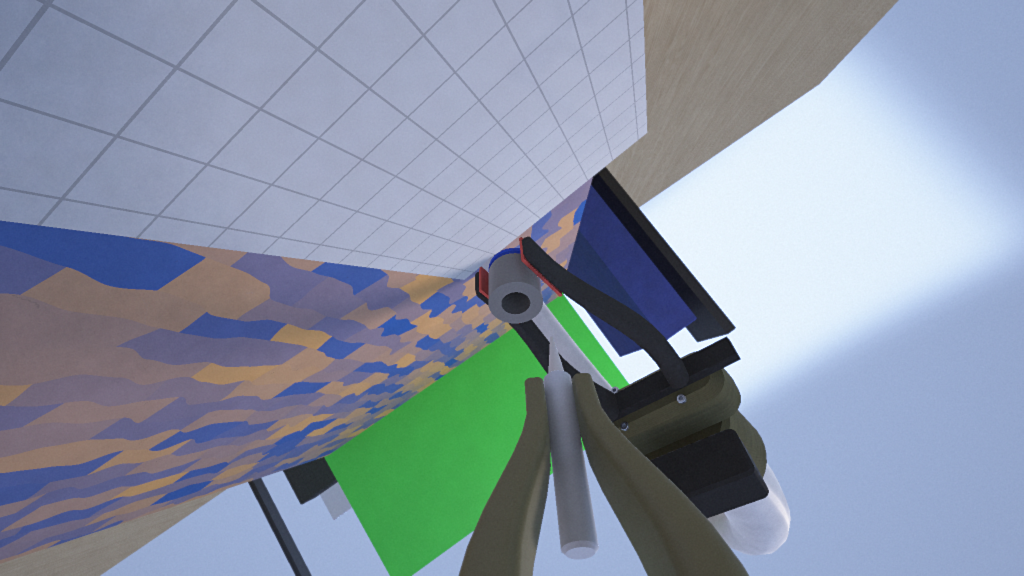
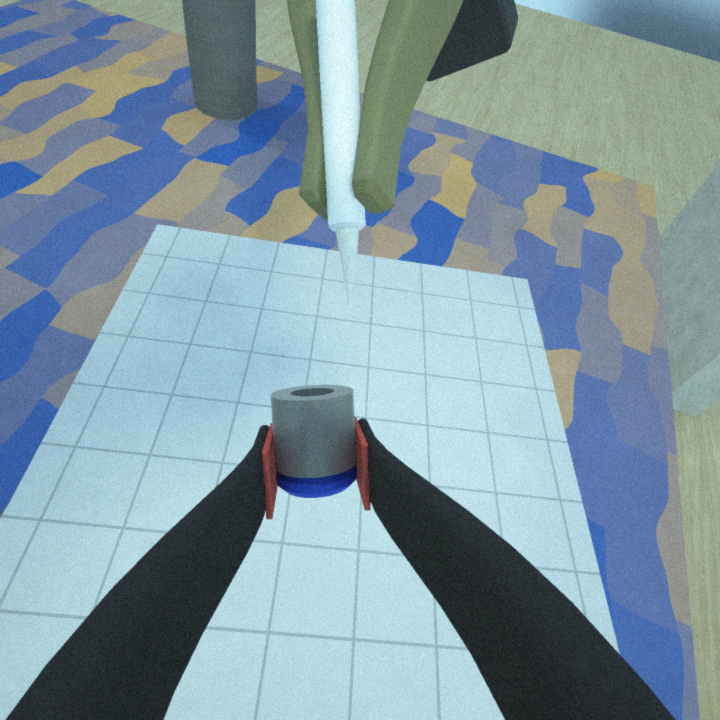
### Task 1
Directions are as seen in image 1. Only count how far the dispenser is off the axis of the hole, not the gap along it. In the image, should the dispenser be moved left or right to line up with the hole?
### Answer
Left
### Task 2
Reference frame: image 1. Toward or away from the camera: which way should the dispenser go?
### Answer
Away from the camera
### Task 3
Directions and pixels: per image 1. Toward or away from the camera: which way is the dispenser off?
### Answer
Toward the camera
